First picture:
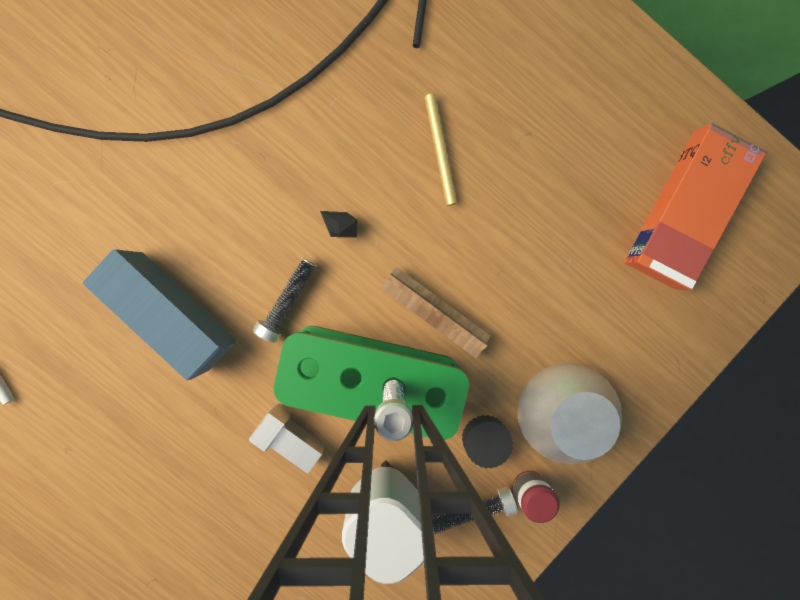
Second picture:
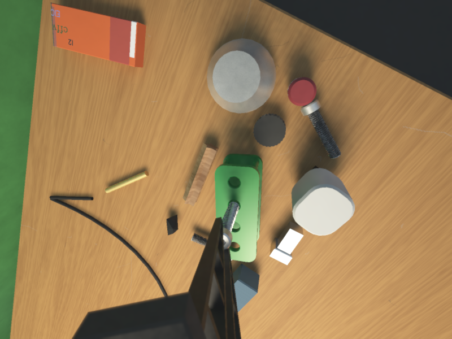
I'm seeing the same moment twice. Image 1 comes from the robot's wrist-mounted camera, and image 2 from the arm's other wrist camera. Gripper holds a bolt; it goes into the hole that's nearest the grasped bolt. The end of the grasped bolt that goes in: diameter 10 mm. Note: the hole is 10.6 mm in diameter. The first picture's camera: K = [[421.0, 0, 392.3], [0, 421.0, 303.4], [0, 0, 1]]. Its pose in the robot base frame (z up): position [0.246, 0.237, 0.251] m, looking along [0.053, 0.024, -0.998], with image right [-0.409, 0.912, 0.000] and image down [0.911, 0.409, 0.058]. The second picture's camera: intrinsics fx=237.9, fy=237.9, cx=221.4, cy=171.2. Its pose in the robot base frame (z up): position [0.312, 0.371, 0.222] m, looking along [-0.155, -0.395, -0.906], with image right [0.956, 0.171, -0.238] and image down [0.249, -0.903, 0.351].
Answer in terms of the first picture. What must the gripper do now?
It's lined up and straight, so slide it straight in.
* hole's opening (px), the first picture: (393, 388)
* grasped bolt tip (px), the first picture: (393, 389)
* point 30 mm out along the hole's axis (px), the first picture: (394, 405)
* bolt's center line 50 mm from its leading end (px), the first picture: (393, 421)
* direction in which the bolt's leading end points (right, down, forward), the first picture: [0.00, -0.06, 1.00]
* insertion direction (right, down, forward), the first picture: [0.00, -0.06, 1.00]
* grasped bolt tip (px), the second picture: (233, 206)
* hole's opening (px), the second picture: (234, 205)
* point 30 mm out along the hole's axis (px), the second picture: (226, 224)
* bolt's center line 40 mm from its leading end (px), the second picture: (223, 232)
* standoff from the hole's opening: 1.3 mm
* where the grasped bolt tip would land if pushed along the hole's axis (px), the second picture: (234, 205)
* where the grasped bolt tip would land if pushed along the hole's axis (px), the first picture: (393, 388)
